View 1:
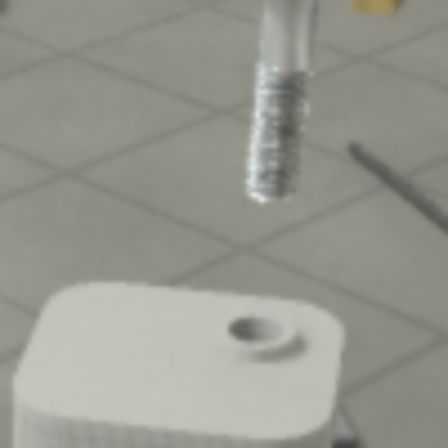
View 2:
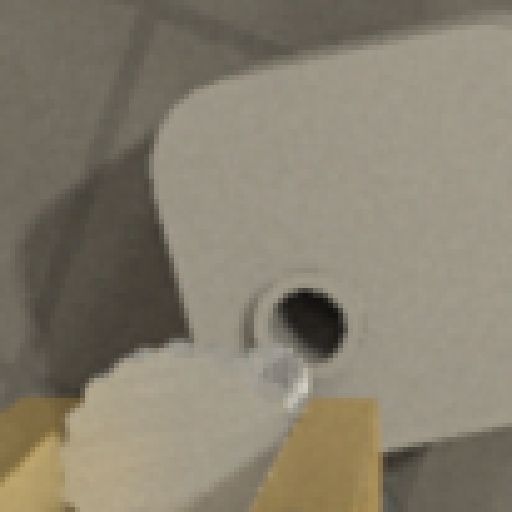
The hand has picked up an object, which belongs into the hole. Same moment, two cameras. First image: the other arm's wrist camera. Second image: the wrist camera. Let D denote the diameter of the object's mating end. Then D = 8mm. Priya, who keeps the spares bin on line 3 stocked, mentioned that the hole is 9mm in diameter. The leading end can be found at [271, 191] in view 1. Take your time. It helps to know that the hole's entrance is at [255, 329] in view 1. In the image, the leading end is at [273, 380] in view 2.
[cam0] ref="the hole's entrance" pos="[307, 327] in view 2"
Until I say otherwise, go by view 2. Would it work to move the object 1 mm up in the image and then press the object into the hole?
Not yet. Swing the object's tail end 2° right and 4° down in the image, pivoting on its leading end. Then make that move, and slide it straight in.
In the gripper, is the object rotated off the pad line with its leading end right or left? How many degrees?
right, 2°
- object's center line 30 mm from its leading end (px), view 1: [290, 8]
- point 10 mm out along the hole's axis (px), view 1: [260, 273]
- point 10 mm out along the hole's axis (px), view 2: [296, 345]
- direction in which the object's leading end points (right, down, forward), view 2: [0.04, -0.14, 0.99]
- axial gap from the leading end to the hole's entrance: 24 mm
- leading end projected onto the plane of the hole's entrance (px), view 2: [303, 332]
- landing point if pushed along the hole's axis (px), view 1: [260, 328]
